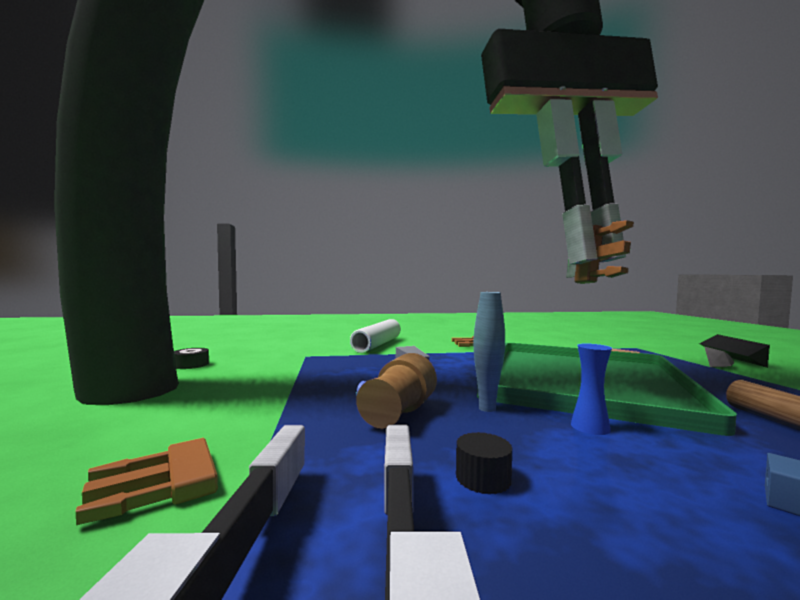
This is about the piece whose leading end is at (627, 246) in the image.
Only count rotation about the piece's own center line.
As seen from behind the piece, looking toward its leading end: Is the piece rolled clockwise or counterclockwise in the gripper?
Counterclockwise
